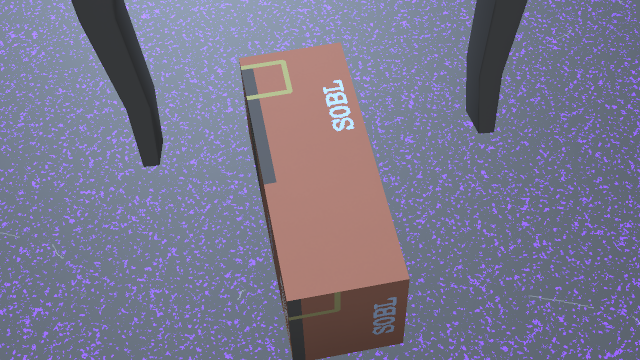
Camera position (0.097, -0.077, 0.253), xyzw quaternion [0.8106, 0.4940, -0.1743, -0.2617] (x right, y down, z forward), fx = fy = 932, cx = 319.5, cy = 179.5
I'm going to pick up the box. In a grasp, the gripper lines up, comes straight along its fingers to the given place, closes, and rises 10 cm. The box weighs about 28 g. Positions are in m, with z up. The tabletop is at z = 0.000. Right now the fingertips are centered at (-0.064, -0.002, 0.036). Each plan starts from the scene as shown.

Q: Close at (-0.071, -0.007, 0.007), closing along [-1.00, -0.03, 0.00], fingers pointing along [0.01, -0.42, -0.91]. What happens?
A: A finger hits the box on the way in.

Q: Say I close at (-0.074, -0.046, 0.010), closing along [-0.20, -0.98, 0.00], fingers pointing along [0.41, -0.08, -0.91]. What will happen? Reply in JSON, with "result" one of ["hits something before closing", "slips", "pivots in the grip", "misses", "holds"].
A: {"result": "hits something before closing"}
